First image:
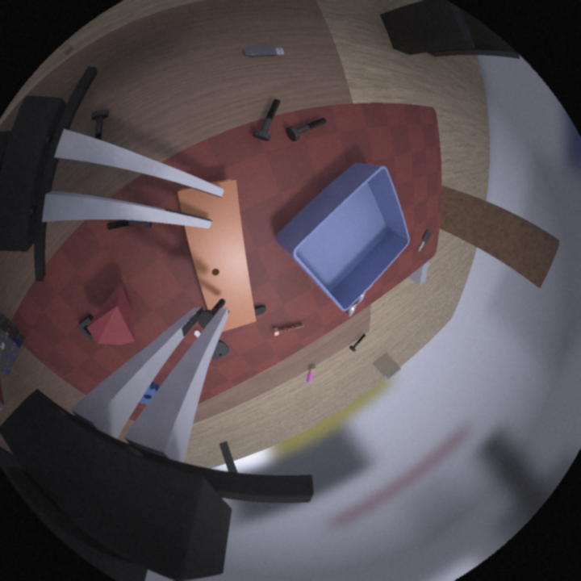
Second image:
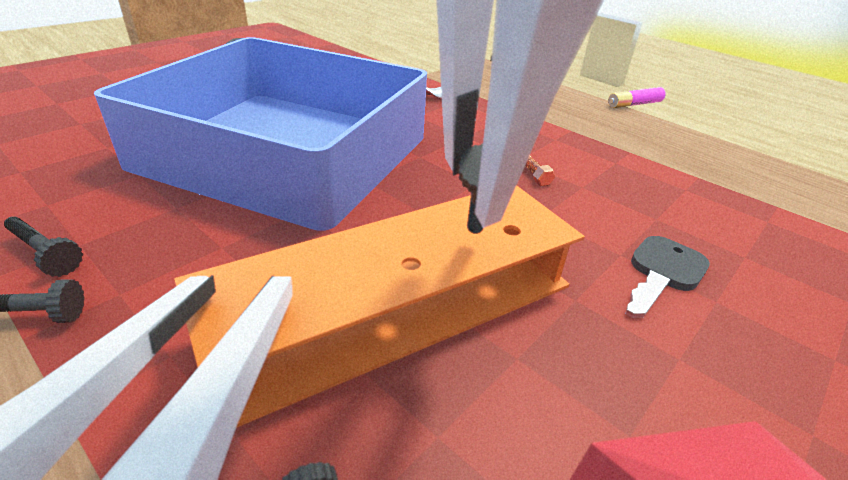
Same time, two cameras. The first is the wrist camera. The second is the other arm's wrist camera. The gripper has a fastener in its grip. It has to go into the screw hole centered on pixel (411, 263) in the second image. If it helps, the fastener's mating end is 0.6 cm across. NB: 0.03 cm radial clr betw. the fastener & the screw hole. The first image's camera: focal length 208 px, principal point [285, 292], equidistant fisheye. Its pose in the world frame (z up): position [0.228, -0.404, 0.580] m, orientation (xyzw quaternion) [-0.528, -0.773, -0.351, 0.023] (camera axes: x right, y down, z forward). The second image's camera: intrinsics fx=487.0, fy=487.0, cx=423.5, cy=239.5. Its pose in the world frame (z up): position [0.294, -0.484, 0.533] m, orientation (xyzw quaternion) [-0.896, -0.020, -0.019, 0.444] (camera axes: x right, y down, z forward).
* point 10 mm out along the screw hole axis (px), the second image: [412, 239]
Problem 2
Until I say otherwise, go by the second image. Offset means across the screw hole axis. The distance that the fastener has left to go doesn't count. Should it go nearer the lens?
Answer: Yes
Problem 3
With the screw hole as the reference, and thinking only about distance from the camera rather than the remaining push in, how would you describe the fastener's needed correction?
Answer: Closer to the camera
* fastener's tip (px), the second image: [475, 226]
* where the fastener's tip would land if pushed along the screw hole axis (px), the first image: [220, 296]
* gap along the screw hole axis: 8 mm
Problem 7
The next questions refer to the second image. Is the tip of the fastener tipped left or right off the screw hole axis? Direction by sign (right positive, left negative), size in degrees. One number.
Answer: 1
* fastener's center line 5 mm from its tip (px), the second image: [476, 219]
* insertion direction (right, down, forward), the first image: [-0.41, -0.52, 0.75]
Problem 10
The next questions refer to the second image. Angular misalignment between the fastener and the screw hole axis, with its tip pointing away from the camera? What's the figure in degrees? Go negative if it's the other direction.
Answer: 29
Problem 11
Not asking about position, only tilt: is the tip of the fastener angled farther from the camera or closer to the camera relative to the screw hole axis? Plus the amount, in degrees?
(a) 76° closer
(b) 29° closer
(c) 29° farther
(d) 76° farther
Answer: c
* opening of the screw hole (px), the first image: [215, 272]
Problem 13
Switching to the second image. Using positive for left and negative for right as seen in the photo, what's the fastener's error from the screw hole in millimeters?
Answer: -20 mm
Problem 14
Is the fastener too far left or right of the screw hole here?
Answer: right
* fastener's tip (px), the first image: [222, 301]
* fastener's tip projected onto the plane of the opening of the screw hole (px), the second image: [472, 244]
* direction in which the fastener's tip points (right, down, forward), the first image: [0.00, -0.31, 0.95]
